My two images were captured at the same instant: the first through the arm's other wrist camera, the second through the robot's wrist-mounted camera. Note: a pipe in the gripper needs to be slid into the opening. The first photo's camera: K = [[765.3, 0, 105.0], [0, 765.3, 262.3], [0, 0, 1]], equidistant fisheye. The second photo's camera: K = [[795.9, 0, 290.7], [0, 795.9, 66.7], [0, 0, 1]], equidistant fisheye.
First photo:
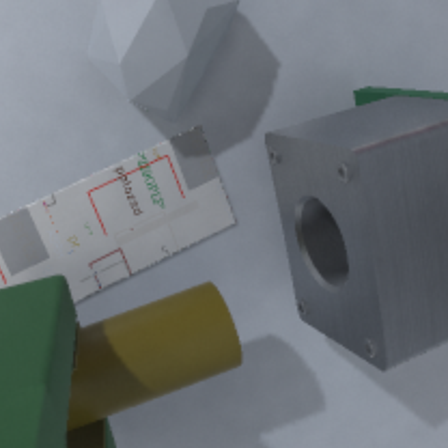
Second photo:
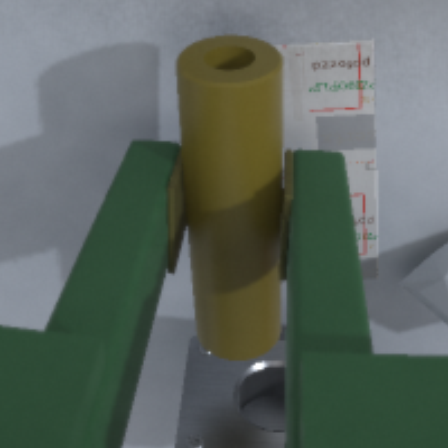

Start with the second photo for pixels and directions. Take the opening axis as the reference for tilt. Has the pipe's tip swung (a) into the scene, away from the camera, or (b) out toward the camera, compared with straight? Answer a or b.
b
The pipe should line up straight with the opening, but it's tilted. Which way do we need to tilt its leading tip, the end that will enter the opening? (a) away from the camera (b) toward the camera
a
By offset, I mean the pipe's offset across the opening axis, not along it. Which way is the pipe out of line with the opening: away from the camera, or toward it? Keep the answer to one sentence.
It is out of line away from the camera.
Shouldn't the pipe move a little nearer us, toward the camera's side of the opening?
Yes
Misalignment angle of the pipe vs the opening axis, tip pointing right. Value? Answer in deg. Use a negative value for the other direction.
2
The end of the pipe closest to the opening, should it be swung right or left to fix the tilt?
It should be swung left.
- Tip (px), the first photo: [223, 323]
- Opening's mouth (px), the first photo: [320, 244]
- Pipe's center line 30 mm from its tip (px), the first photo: [106, 367]
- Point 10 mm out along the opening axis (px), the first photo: [285, 257]
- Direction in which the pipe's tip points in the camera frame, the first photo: [0.94, -0.33, 0.10]
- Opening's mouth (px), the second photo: [277, 395]
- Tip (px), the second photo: [238, 329]
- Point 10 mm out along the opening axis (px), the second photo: [278, 375]
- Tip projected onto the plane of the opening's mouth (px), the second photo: [237, 389]
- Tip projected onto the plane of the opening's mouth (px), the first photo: [325, 285]
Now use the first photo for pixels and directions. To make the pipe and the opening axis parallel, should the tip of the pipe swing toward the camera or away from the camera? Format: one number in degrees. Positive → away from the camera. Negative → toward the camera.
5
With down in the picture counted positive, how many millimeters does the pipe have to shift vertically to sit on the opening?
-10.0 mm
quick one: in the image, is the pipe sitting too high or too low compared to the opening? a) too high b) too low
b
